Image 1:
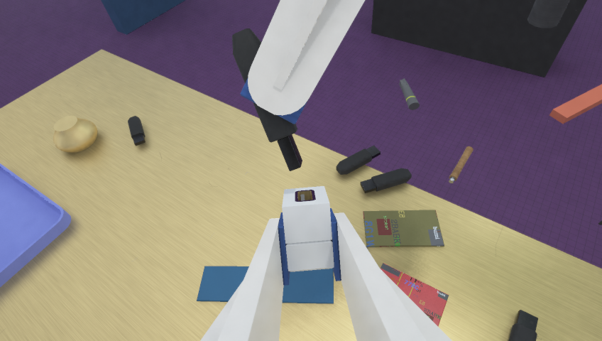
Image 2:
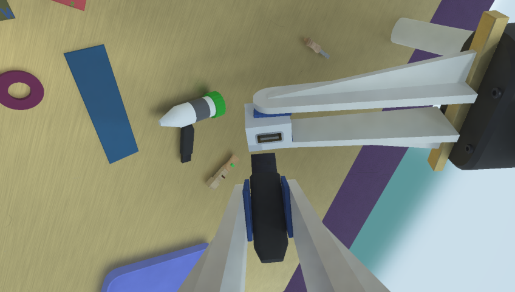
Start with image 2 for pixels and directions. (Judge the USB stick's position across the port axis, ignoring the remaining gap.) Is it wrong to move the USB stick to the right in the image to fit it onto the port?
No

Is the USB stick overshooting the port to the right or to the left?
left

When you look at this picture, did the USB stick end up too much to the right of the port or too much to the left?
left

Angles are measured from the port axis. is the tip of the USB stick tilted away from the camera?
no

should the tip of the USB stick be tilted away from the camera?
yes

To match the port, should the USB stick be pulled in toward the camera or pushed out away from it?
Pulled in

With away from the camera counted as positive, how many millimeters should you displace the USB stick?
-2.3 mm
